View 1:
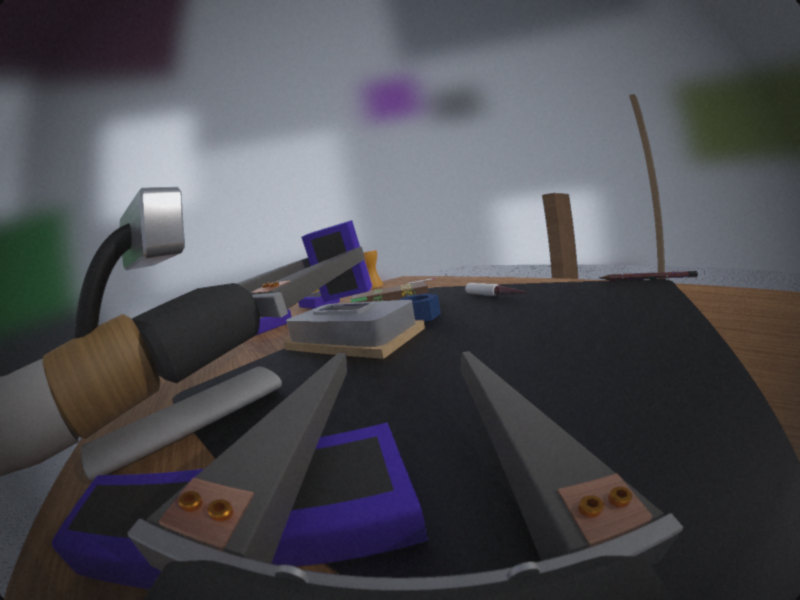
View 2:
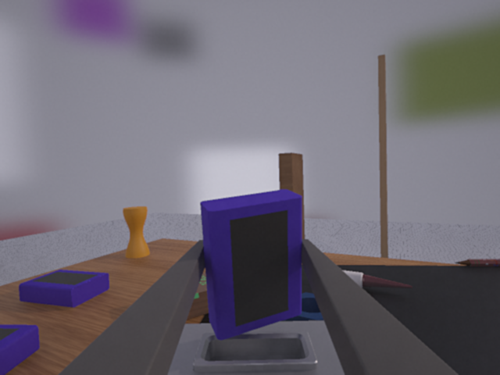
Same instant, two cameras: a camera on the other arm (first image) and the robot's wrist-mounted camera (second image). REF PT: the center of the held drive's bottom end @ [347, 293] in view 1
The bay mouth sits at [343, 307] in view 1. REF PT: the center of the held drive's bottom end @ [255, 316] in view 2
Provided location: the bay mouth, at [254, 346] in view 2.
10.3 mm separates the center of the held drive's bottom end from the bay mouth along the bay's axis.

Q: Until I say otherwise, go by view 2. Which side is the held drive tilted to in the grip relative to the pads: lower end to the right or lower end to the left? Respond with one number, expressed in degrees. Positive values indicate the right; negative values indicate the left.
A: 1
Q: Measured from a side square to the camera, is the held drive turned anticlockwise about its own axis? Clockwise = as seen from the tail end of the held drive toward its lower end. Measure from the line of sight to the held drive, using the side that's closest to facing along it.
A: Yes
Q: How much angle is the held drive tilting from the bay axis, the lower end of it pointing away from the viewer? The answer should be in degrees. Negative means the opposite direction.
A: 11
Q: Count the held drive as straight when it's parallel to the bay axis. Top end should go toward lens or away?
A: away
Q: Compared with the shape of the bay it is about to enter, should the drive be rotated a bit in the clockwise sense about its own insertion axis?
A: Yes
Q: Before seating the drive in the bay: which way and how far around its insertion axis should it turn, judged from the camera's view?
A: clockwise 23°
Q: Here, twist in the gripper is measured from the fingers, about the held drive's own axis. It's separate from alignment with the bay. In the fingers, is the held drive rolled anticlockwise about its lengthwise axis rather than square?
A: Yes
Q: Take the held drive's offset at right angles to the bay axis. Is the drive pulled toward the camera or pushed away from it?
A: pushed
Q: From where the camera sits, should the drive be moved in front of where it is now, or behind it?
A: in front
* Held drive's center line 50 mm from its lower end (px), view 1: [330, 242]
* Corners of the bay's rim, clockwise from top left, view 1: [318, 310], [331, 305], [369, 303], [356, 309]
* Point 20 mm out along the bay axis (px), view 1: [338, 285]
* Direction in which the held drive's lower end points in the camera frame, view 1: [0.26, 0.90, 0.35]
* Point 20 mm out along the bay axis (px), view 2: [253, 305]
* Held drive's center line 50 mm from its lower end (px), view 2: [252, 225]
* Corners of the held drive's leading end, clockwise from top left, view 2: [208, 318], [286, 295], [303, 314], [218, 341]
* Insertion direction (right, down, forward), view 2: [0.03, 1.00, 0.05]
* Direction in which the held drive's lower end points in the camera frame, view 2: [0.04, 0.97, 0.24]
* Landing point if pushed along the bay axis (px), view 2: [256, 335]
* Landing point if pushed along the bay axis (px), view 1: [349, 304]
